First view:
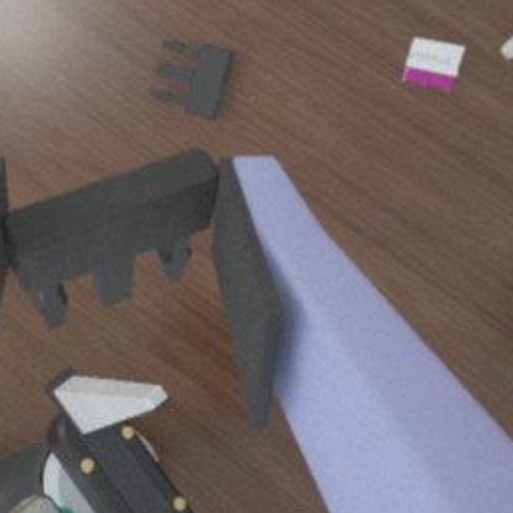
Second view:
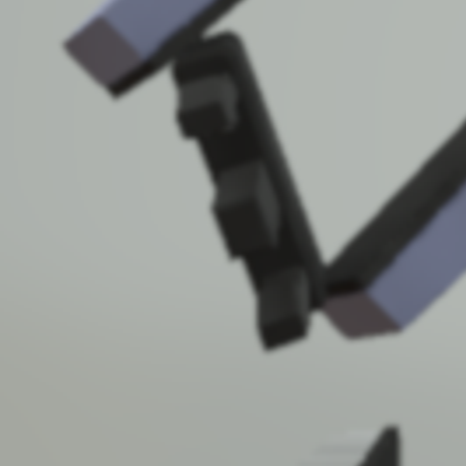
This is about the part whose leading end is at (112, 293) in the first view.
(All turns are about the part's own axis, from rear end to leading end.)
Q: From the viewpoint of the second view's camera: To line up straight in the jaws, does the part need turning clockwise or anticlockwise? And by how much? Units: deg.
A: 22 degrees anticlockwise
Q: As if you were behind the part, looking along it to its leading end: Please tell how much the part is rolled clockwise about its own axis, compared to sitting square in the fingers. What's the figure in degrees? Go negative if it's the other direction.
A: -22
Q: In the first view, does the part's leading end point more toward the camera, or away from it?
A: away
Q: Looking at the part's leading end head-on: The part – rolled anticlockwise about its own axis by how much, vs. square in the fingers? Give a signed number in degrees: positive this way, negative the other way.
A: -22
